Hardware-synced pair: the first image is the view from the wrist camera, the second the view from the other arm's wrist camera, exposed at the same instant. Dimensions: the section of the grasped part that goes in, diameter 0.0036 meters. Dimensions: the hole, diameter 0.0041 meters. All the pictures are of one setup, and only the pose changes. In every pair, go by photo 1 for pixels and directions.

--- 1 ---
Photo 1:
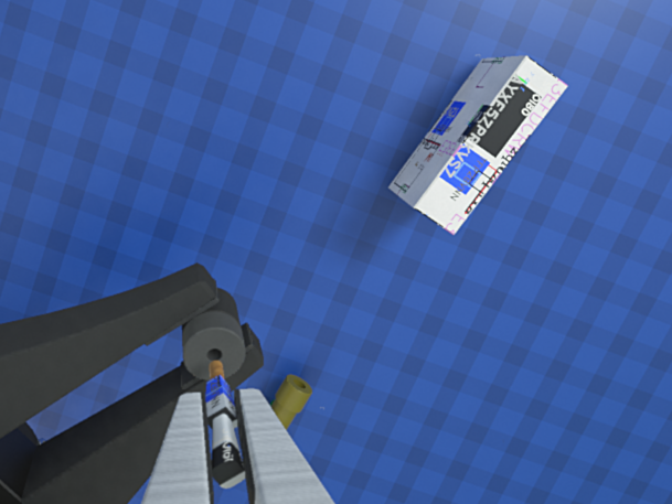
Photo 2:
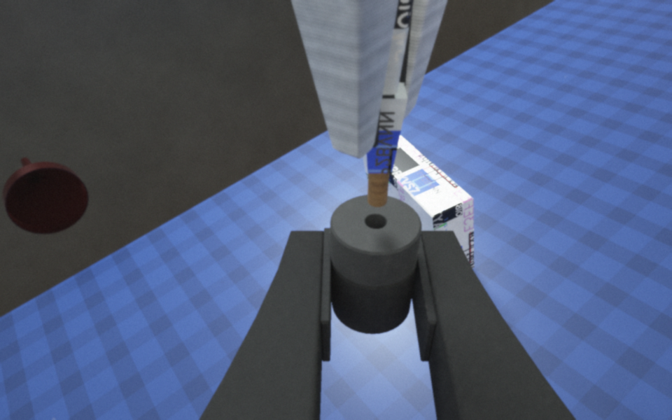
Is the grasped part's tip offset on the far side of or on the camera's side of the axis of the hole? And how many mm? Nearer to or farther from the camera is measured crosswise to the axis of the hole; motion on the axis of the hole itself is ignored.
0 mm
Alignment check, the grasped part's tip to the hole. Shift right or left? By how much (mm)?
0 mm
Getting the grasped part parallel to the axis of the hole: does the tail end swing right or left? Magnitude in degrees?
0°
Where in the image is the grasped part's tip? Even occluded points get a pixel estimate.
(215, 365)
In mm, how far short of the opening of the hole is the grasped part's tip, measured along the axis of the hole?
5 mm

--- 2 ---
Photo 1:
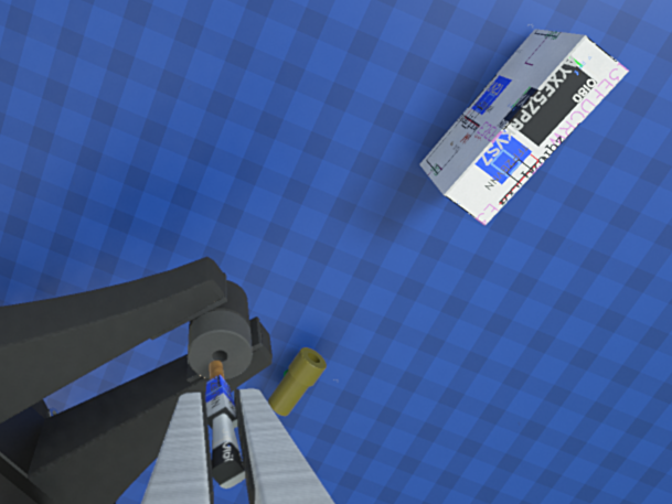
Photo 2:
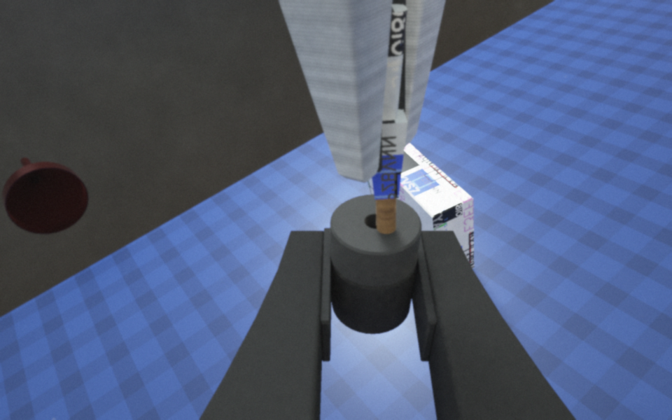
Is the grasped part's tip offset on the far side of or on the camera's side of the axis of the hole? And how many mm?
3 mm to the far side
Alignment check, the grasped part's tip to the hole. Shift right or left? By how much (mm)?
1 mm right
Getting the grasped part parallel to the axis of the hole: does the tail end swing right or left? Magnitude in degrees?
4° left
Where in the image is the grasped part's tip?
(215, 365)
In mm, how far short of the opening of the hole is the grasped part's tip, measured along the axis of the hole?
0 mm

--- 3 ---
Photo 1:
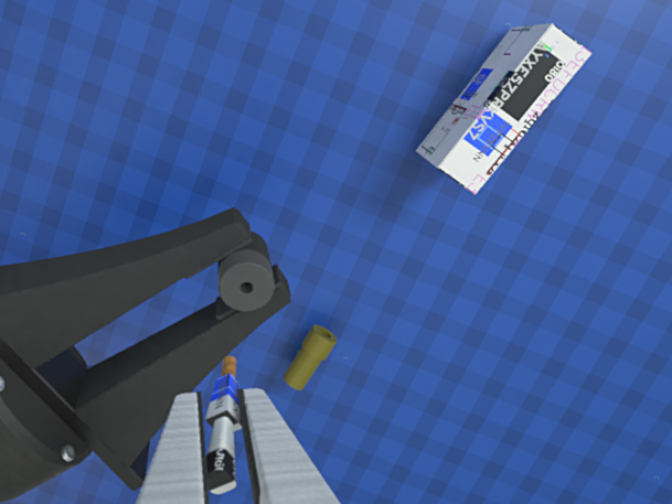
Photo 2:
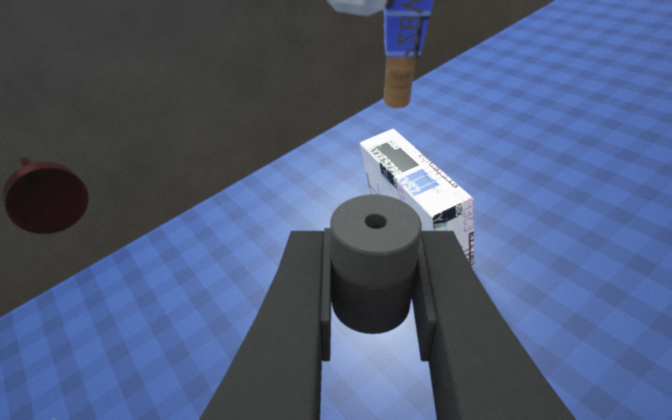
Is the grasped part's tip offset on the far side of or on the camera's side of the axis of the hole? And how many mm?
5 mm to the far side
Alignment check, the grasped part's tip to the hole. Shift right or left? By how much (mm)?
6 mm right
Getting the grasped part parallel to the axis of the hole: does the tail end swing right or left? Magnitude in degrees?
5° right
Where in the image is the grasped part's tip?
(229, 360)
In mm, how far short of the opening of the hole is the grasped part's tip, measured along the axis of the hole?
28 mm

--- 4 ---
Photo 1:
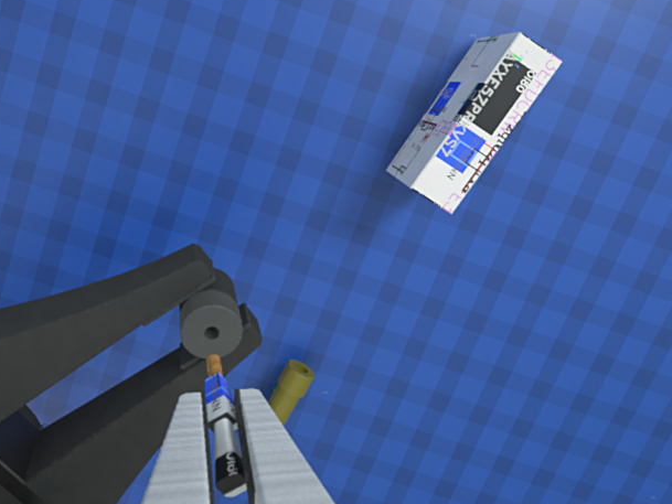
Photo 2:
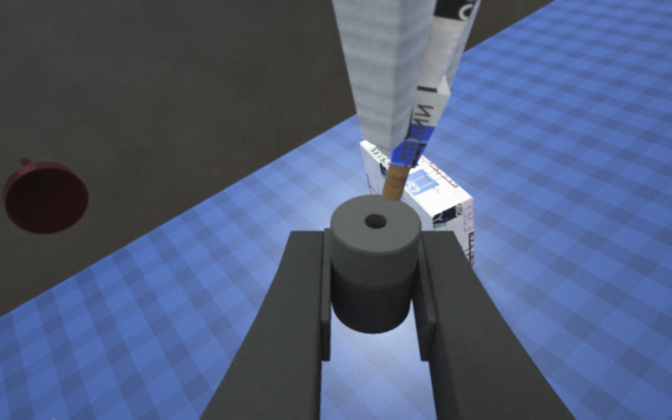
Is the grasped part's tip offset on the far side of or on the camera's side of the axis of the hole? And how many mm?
3 mm to the far side
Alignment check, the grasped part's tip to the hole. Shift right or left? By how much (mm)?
0 mm
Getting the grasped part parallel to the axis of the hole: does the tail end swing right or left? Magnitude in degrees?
2° left
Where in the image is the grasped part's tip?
(212, 359)
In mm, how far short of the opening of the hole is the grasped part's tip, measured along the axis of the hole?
8 mm

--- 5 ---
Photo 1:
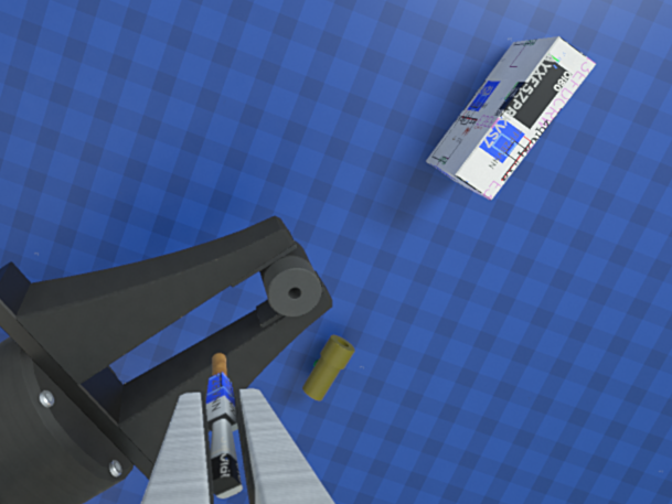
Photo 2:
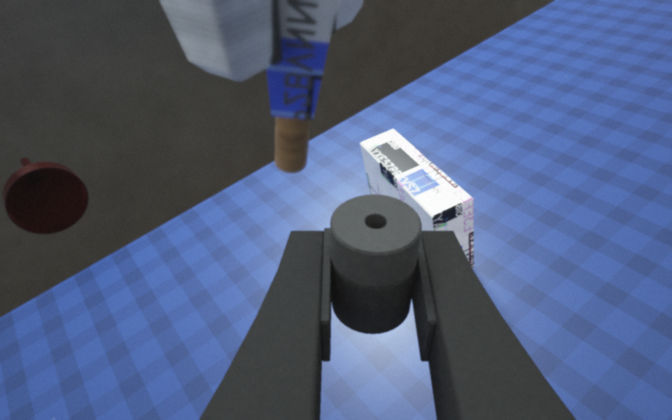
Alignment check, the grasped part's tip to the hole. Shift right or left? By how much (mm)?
25 mm right
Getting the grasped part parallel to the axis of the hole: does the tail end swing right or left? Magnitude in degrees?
5° right
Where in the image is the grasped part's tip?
(219, 358)
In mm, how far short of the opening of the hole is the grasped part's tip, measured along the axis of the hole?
28 mm
